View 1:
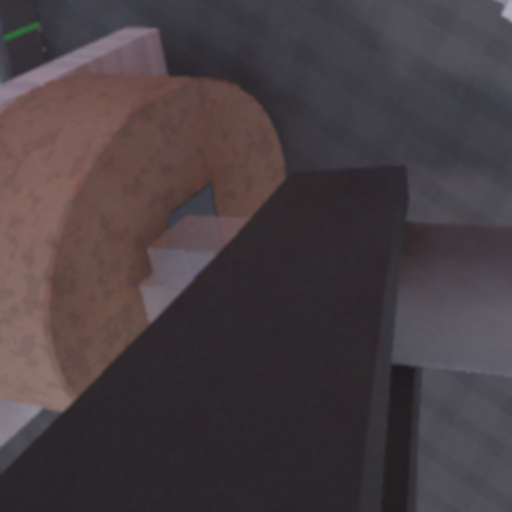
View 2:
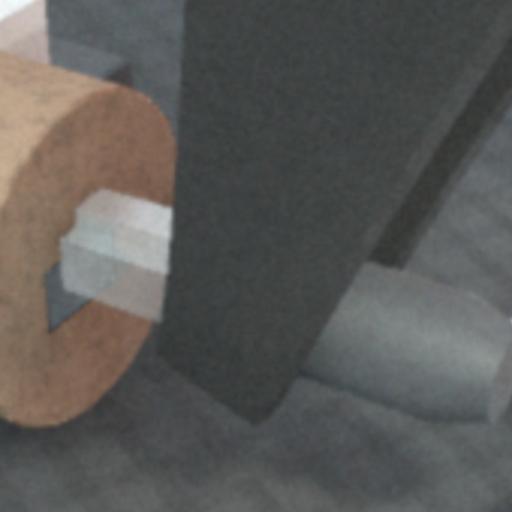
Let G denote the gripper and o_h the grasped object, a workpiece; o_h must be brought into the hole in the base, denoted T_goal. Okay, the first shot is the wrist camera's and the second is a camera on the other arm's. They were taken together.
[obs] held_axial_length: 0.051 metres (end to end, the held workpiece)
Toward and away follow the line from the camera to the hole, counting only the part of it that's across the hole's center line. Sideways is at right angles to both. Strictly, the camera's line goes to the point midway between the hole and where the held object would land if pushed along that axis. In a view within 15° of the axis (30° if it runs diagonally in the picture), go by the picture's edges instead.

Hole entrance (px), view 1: (197, 244)
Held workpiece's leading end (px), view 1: (176, 272)
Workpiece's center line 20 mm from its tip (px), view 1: (315, 283)
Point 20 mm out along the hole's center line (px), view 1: (329, 260)
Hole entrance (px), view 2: (80, 276)
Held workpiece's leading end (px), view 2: (89, 239)
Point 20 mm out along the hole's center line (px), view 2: (229, 328)
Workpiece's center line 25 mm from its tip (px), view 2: (285, 303)
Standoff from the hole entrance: 1.5 mm
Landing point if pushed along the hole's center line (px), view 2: (77, 235)
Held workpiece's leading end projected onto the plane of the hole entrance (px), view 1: (166, 271)

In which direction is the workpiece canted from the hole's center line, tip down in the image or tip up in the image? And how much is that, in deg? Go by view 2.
Down, 1°

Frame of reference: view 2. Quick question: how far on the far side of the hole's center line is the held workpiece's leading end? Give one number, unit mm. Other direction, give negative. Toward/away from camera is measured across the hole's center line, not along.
-3.4

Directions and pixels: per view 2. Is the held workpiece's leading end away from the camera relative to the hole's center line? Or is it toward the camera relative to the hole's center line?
Toward

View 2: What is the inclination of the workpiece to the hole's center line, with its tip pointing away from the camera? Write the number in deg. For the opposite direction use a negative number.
-3

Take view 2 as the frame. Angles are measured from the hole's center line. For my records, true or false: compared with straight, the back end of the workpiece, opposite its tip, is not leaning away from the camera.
False

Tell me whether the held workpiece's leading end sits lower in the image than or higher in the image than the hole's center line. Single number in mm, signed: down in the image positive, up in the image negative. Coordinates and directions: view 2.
-4.3

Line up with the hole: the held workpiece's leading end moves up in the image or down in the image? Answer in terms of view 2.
Down

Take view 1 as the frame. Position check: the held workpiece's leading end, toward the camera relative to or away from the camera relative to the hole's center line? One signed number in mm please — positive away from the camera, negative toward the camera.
-4.2

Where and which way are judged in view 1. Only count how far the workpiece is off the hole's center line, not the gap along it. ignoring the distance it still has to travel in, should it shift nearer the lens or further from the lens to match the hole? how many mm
further from the lens, 4.2 mm
